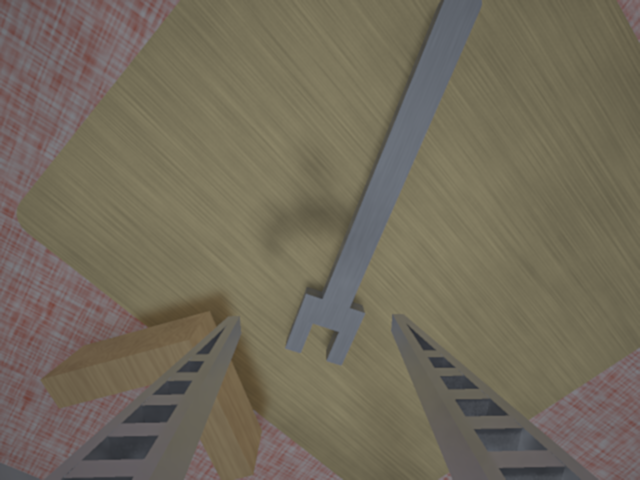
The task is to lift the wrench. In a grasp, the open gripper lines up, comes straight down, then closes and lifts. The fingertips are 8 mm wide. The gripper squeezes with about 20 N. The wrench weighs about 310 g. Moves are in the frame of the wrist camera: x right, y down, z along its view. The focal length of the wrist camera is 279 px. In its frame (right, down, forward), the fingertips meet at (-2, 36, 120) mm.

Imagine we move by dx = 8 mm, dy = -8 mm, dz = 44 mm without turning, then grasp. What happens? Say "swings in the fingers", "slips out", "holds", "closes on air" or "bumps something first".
slips out

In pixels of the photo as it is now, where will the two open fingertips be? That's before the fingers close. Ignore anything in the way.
(276, 288) and (386, 287)

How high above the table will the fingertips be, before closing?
8 mm
